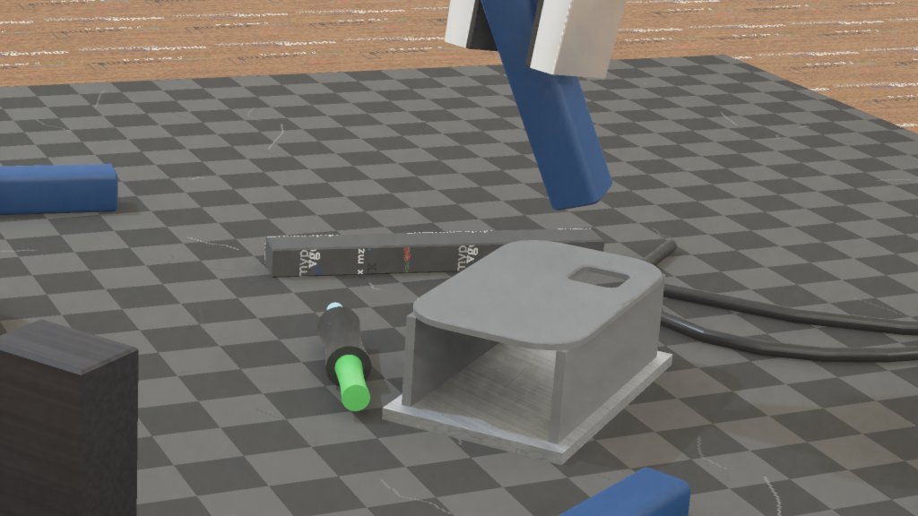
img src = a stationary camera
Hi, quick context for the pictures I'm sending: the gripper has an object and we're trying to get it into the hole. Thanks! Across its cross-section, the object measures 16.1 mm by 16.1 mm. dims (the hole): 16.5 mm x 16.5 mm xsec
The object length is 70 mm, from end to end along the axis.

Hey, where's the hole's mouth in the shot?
(599, 276)

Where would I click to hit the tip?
(583, 197)

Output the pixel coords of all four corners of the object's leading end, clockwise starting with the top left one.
(570, 191), (612, 184), (597, 203), (553, 211)

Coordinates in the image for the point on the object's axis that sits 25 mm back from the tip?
(557, 121)

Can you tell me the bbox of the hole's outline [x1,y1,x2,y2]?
[564, 264, 633, 288]

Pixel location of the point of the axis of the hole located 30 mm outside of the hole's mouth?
(607, 184)

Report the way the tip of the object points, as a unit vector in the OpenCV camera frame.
[0.33, 0.89, 0.32]

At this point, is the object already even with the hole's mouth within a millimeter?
No

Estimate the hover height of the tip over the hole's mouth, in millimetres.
30.6

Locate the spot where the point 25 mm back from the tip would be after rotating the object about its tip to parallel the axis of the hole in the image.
(590, 117)

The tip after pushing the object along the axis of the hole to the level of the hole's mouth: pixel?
(574, 293)

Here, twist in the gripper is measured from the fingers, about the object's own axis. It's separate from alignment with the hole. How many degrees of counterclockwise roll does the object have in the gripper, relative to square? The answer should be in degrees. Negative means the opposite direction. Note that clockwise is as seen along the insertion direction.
24

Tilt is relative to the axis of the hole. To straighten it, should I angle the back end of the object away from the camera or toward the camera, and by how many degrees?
Away from the camera, 4 degrees

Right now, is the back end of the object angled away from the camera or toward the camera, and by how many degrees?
Toward the camera, 4 degrees

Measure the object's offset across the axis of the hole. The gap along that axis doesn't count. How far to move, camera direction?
18.5 mm away from the camera.
